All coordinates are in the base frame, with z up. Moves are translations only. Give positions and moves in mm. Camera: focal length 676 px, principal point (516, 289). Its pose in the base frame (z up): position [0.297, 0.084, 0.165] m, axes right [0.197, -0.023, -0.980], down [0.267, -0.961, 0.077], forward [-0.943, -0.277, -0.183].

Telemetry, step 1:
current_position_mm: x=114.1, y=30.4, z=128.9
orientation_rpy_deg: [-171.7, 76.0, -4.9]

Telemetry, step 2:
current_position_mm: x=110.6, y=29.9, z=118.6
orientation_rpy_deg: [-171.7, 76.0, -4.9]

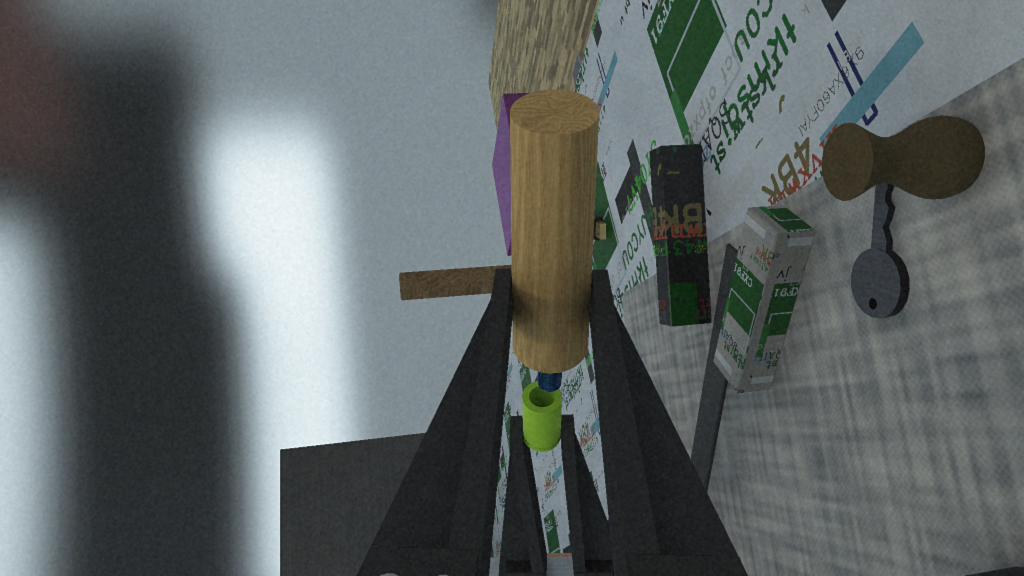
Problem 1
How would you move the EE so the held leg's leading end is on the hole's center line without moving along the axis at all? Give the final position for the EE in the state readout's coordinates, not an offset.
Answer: x=110.7, y=29.6, z=121.2
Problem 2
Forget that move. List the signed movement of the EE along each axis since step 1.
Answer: x=-3.5, y=-0.5, z=-10.3
